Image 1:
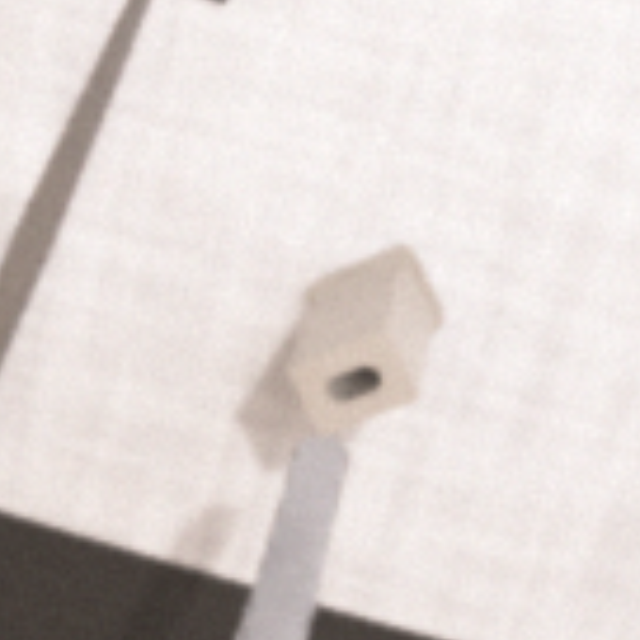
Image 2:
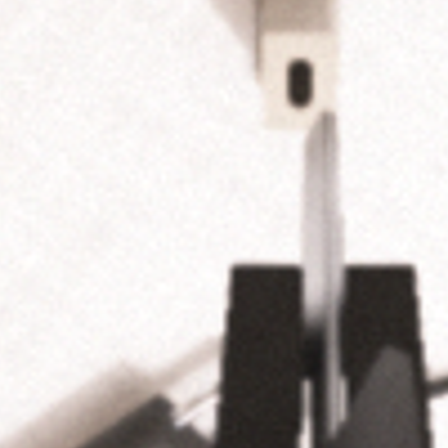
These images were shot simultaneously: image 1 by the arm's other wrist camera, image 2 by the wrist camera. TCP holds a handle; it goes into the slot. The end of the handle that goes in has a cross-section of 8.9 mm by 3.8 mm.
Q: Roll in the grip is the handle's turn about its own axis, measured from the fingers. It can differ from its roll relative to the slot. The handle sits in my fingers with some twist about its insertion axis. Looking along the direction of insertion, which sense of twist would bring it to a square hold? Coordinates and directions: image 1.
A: Counterclockwise
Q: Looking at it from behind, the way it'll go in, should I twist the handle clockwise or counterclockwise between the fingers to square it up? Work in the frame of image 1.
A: counterclockwise
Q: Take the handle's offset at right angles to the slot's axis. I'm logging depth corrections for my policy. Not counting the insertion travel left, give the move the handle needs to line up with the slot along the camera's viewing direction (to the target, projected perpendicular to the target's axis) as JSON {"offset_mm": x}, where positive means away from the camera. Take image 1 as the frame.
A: {"offset_mm": 2}
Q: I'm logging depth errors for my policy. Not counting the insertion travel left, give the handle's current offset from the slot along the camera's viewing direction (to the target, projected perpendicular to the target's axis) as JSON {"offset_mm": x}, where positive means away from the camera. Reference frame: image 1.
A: {"offset_mm": -2}
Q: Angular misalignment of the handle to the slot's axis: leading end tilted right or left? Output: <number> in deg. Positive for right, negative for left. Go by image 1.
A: -1
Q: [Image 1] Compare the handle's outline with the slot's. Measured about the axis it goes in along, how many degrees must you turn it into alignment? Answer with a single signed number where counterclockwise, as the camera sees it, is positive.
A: +27 degrees
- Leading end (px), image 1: (325, 443)
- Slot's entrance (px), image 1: (353, 384)
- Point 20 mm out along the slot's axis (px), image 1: (340, 435)
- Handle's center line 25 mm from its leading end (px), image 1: (303, 523)
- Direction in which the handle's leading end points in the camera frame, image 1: [0.18, -0.38, 0.91]
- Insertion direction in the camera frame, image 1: [0.18, -0.37, 0.91]
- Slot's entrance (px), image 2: (300, 83)
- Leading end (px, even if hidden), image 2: (320, 127)
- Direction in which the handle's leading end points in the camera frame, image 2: [0.00, -0.12, 0.99]
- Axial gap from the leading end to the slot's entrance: 29 mm
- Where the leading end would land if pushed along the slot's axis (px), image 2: (316, 83)
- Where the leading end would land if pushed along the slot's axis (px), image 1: (346, 369)
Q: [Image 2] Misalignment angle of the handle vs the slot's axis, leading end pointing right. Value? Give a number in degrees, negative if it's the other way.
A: +1
